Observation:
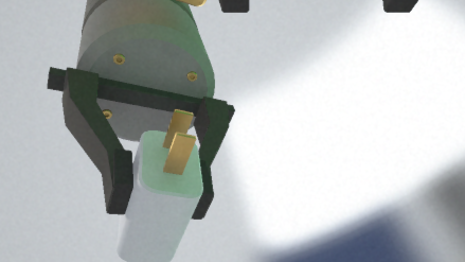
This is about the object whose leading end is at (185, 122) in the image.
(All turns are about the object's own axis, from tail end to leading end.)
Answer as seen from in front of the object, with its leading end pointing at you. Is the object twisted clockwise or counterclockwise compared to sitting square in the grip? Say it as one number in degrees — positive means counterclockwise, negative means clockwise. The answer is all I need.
-4.5
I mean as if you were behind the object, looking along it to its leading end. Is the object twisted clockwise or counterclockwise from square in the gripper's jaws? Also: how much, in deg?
Counterclockwise, 4.5 degrees
